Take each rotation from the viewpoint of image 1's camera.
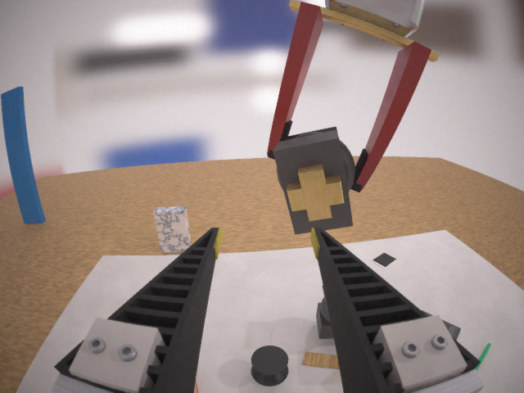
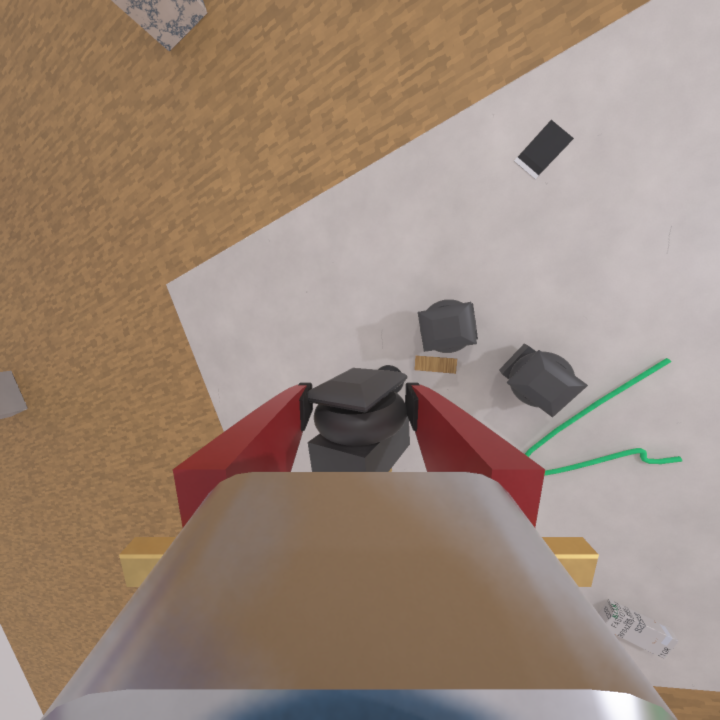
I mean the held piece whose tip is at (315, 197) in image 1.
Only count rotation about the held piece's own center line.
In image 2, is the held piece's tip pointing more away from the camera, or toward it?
Away

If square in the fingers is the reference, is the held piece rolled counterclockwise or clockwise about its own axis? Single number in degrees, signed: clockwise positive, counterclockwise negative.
-32

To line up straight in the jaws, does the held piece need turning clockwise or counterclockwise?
Clockwise
